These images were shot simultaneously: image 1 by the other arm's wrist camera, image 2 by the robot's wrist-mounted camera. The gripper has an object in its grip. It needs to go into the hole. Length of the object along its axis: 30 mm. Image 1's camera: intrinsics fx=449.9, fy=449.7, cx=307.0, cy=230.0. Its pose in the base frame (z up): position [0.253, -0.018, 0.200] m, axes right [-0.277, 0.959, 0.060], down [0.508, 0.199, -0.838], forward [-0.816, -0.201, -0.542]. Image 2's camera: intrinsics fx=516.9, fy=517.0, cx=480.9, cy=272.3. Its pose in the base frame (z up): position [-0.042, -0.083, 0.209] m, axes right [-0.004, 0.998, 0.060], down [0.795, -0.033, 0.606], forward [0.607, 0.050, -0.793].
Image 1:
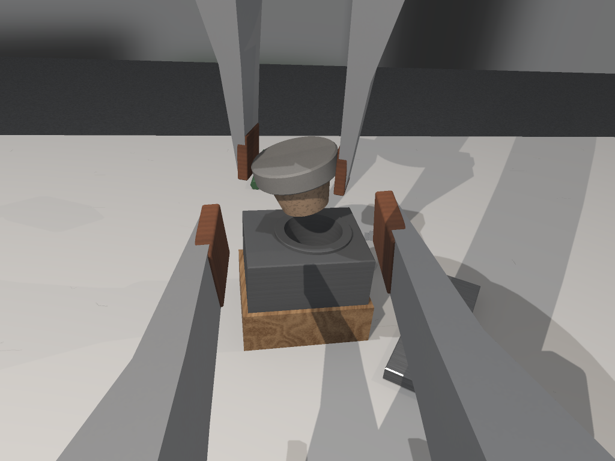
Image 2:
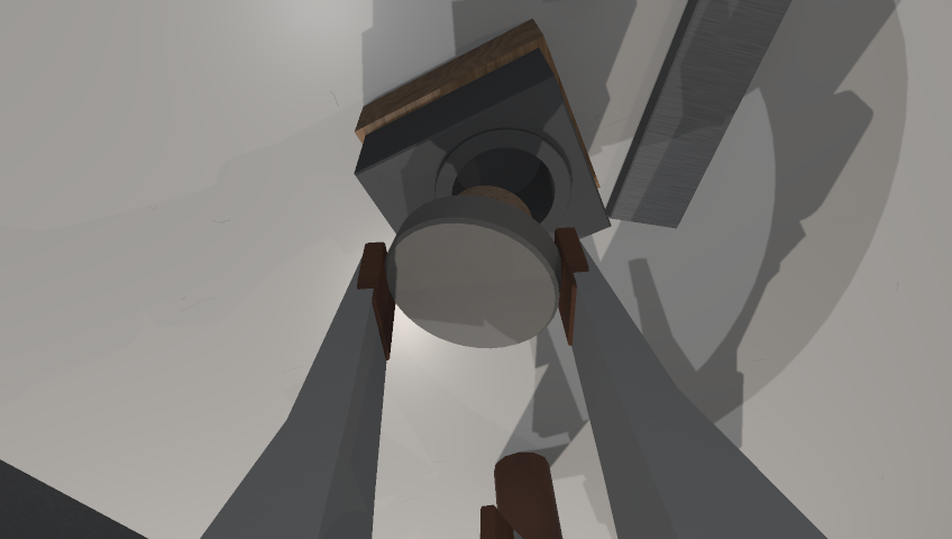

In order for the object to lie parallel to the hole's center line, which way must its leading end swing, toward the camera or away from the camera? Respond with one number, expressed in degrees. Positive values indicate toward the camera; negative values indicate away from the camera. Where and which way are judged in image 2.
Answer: -3

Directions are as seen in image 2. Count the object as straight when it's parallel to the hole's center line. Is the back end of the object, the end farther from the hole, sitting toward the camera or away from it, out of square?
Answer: Away from it

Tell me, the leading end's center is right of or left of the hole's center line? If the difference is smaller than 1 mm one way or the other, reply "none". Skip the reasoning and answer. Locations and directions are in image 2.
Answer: Left

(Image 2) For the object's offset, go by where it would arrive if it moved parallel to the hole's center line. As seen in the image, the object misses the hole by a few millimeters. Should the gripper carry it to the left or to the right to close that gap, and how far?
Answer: To the right, 6 mm
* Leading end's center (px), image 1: (305, 203)
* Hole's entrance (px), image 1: (313, 229)
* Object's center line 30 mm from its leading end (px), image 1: (293, 155)
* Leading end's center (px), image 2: (489, 222)
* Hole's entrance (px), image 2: (503, 196)
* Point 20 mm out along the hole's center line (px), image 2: (509, 229)
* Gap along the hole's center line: 16 mm
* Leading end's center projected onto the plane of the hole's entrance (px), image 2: (486, 197)
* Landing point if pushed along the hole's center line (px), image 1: (304, 227)
